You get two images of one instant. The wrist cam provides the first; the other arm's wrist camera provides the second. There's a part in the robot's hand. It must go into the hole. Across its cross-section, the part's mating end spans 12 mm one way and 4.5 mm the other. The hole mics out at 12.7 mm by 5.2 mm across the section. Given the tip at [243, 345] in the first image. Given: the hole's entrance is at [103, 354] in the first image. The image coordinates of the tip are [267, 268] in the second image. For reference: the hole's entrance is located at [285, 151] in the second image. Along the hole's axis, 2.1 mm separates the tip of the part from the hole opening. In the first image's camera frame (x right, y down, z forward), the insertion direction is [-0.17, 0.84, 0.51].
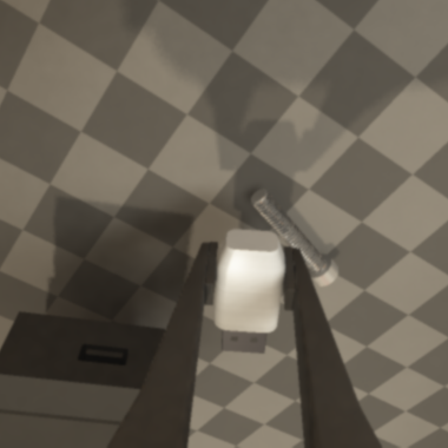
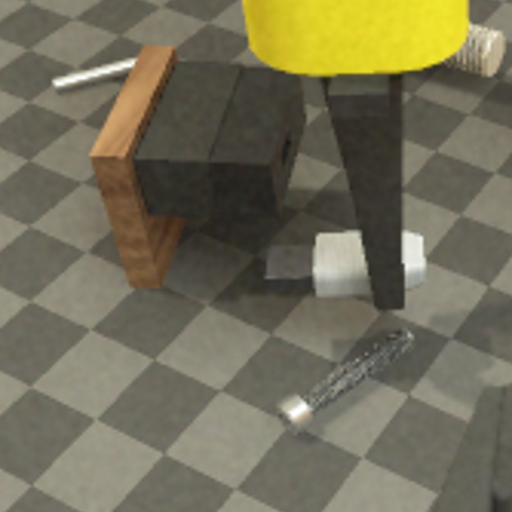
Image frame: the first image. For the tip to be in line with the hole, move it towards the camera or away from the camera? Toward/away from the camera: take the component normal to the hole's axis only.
Towards
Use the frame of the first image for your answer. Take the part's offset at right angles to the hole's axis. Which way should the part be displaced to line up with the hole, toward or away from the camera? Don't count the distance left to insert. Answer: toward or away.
toward
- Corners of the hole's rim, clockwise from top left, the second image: [288, 129], [290, 143], [281, 174], [279, 159]
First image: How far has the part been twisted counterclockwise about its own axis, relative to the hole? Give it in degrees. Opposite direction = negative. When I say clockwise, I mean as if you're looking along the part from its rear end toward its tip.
-2.3
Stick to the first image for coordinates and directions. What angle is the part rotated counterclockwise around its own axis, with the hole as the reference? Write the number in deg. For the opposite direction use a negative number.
-2.3
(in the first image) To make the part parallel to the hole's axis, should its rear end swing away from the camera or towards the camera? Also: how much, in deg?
Away, 0.8°
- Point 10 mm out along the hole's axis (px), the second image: [322, 153]
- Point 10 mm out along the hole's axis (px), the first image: [104, 329]
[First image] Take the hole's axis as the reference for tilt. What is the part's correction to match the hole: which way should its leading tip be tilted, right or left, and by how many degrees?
Left, 7.3 degrees
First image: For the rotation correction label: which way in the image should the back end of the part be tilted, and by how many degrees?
Right, 7.3°
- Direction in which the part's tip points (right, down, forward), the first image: [-0.04, 0.85, 0.52]
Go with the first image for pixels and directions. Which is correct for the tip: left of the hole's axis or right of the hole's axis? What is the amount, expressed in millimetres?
Right, 37.0 mm
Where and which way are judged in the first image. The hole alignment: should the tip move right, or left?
Left
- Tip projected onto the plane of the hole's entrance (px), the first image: [241, 350]
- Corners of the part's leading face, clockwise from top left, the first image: [222, 337], [264, 340], [264, 354], [221, 351]
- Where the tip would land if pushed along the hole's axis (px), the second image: [259, 268]
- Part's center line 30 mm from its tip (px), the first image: [249, 267]
